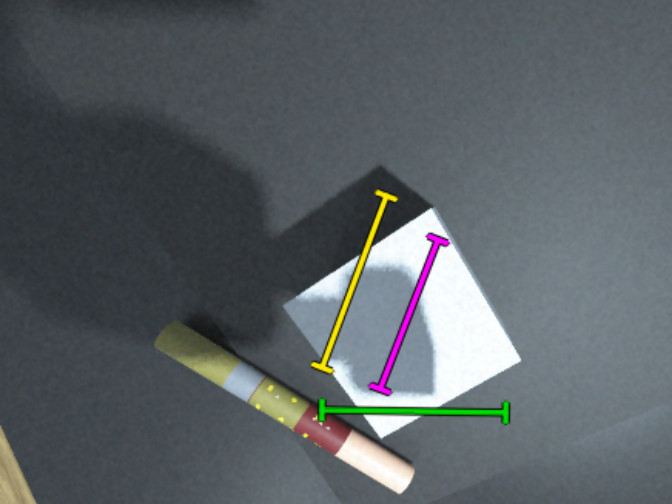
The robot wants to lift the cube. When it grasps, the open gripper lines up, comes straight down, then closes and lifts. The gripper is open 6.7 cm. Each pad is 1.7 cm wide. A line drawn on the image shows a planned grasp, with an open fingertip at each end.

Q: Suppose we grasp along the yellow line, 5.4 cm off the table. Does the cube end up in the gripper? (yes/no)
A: no
